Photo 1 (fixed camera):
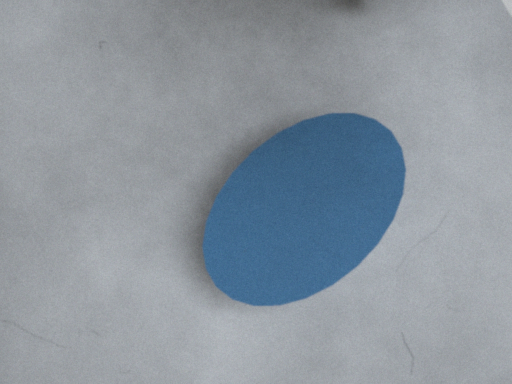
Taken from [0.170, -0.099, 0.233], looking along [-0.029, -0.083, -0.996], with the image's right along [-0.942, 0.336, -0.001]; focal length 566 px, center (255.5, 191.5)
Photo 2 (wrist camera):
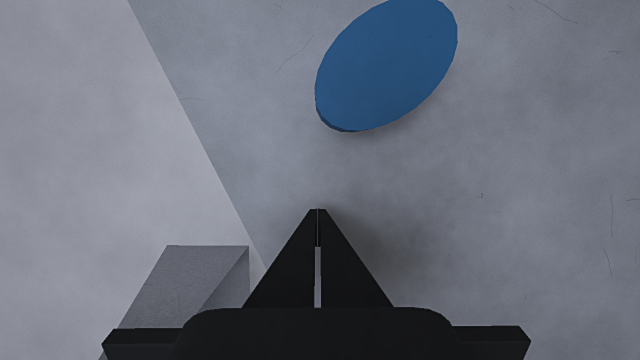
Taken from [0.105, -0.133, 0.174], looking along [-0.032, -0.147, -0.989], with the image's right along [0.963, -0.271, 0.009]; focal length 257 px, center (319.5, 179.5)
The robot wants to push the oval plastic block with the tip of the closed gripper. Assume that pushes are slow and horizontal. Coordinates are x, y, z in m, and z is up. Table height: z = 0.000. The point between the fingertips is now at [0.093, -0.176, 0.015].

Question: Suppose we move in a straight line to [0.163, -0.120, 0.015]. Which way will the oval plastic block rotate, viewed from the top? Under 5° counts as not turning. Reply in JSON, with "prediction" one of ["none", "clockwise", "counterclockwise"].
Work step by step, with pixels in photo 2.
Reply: The push goes from [317, 212] to [405, 92].
In photo 2, it goes mostly up.
The center of mass is at [378, 73].
The push's line passes right of the center of mass.
Pushing up, right of the center of mass, turns it counterclockwise.
Answer: {"prediction": "counterclockwise"}
